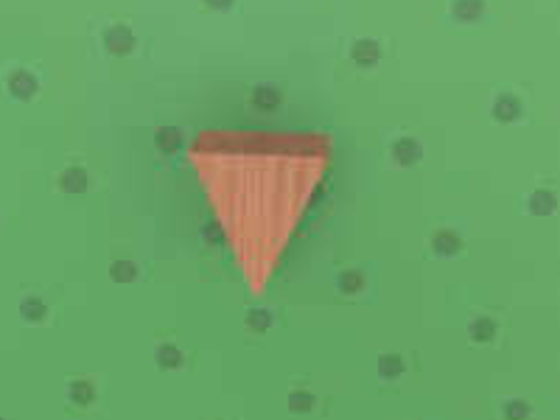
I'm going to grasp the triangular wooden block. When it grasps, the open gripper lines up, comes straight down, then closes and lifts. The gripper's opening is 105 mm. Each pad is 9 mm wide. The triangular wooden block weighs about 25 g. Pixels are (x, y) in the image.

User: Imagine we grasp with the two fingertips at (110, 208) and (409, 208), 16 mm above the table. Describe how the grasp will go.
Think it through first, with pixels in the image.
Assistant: Way in: clear.
The fingers overlap it by 19 mm from their tips.
Width at the pads: 26 mm
Once gripped, the pads press on it about 25° from head-on.
Weight: about 25 g
Center of mass: (261, 190), 7 mm horizontally from the middle of where it's gripped
The pads can hold that.
Answer: It's held firmly, and lifts cleanly.
